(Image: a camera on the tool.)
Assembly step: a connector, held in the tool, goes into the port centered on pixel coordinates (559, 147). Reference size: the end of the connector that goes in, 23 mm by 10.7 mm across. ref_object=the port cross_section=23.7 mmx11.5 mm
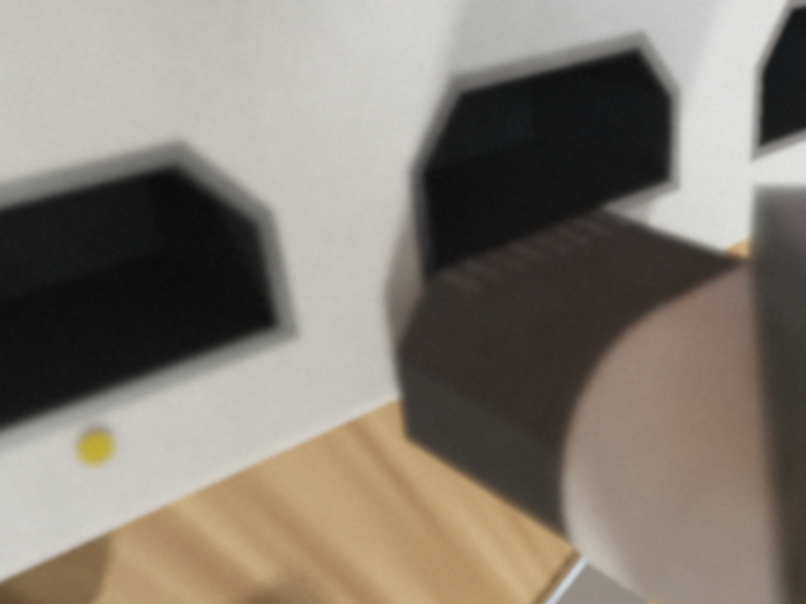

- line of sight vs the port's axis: 44°
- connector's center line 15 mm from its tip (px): [682, 380]
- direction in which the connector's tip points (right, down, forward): [-0.73, -0.33, 0.60]

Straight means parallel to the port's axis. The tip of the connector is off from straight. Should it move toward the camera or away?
away

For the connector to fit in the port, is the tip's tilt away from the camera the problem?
No

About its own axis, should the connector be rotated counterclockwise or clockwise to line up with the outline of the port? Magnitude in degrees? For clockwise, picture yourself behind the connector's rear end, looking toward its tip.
0°
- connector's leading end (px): [523, 308]
